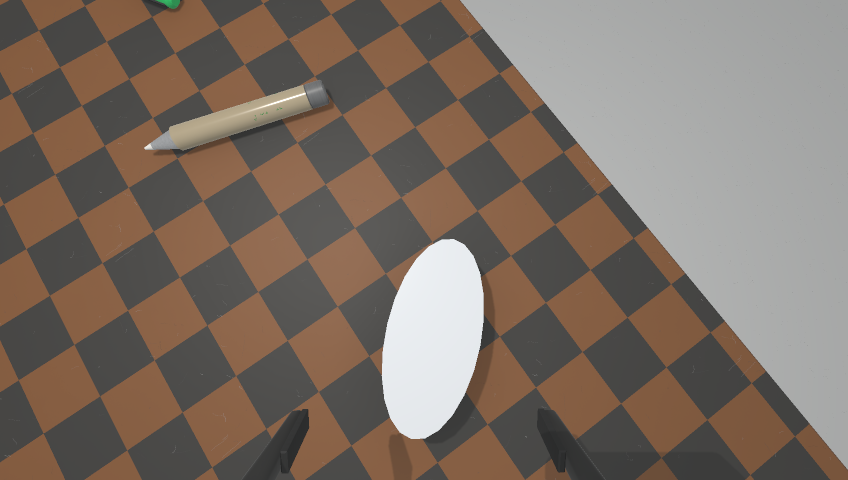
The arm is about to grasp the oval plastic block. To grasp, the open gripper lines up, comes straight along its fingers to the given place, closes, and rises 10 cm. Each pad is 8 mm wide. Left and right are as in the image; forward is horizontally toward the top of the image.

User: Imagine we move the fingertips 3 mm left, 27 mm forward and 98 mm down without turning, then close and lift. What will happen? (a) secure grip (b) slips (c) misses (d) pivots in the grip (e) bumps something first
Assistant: a

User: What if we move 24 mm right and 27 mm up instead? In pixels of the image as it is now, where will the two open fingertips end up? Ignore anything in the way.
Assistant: (358, 440) and (635, 439)

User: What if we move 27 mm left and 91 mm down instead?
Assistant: (309, 378) and (451, 378)

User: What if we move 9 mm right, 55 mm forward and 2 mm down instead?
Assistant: (339, 278) and (550, 277)

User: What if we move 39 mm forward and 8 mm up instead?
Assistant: (308, 316) and (537, 316)

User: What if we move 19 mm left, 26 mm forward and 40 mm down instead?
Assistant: (298, 342) and (473, 341)

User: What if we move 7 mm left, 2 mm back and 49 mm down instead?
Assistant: (324, 395) and (496, 394)

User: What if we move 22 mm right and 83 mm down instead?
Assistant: (386, 380) and (533, 380)
